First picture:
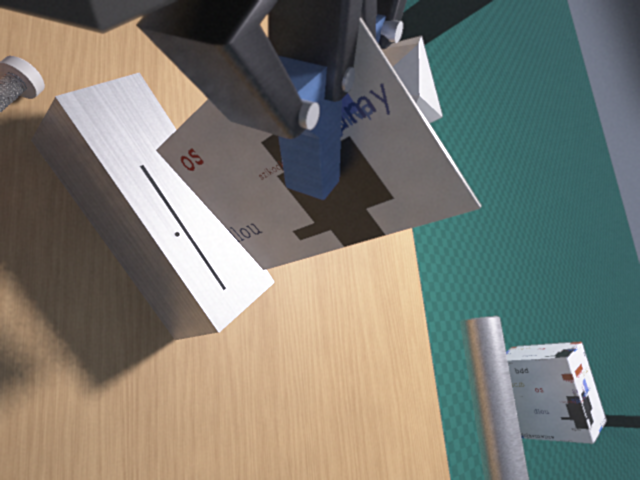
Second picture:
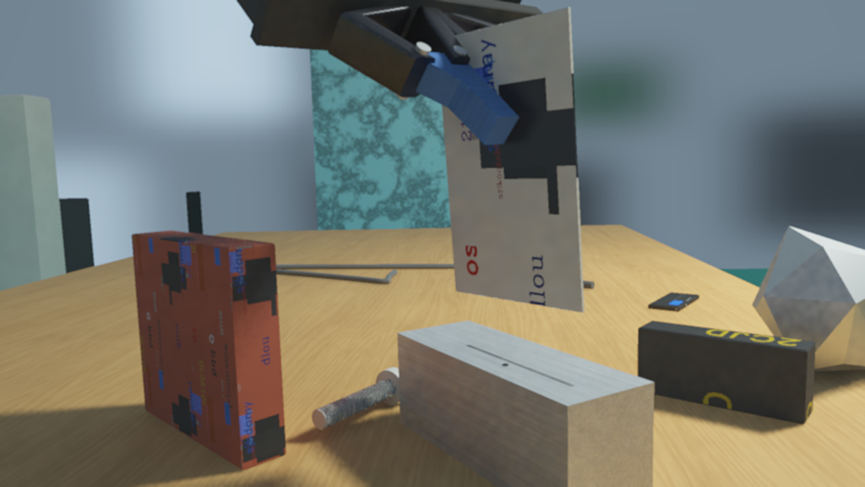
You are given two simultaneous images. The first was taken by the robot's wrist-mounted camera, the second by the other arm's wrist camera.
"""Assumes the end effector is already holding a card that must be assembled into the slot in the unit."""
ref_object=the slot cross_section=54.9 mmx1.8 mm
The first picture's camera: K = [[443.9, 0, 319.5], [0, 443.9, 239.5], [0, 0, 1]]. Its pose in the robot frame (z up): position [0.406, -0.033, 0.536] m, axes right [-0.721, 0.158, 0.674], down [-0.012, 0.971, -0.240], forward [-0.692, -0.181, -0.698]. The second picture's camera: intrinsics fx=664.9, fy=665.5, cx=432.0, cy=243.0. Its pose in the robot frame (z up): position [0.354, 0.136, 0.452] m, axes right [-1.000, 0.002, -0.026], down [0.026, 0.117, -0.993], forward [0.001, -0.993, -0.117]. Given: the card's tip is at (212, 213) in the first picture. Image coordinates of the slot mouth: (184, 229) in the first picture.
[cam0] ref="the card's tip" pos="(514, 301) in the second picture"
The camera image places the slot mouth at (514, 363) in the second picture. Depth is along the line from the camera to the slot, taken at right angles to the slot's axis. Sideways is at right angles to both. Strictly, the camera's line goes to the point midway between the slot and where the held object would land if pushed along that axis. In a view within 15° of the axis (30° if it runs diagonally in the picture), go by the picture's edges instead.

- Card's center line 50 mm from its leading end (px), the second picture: (504, 144)

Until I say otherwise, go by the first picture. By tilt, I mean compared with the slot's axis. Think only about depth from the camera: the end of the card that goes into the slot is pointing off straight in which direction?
Away from the camera
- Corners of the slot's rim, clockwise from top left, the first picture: (140, 167), (144, 165), (226, 287), (222, 289)

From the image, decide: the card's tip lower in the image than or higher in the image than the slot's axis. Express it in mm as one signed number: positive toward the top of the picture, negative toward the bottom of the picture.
0

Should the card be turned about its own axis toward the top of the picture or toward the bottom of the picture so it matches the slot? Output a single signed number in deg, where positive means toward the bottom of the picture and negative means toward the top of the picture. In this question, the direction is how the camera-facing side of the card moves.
-10.2

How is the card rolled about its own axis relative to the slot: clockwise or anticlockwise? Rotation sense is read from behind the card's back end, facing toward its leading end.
Anticlockwise
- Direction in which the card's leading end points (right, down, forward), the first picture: [-0.64, 0.21, 0.74]
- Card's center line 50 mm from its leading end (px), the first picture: (302, 164)
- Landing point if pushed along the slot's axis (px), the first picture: (184, 228)
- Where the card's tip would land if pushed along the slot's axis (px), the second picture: (514, 363)
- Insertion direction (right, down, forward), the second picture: [0.03, 0.99, 0.12]
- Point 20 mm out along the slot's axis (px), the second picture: (513, 303)
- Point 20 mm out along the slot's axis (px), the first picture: (211, 214)
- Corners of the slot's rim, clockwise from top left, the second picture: (466, 345), (470, 345), (574, 385), (569, 386)
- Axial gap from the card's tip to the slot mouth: 21 mm
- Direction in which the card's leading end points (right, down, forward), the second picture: [0.08, 0.99, 0.15]

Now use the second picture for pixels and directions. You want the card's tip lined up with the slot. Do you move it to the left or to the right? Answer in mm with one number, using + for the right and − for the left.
0
